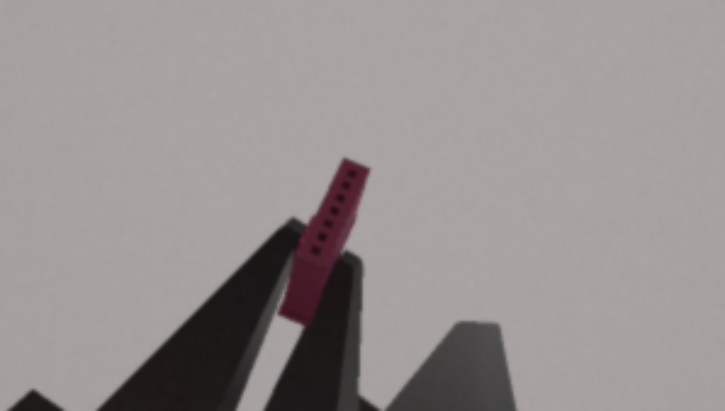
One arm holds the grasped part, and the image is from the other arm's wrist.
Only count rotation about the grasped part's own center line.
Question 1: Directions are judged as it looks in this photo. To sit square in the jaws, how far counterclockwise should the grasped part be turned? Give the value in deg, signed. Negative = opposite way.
-11
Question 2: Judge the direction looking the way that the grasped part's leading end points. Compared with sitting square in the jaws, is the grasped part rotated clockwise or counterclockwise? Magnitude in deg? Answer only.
11 degrees clockwise
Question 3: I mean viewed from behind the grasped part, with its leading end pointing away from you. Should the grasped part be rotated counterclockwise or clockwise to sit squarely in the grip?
Counterclockwise
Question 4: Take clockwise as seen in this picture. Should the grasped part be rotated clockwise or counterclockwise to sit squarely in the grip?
Clockwise
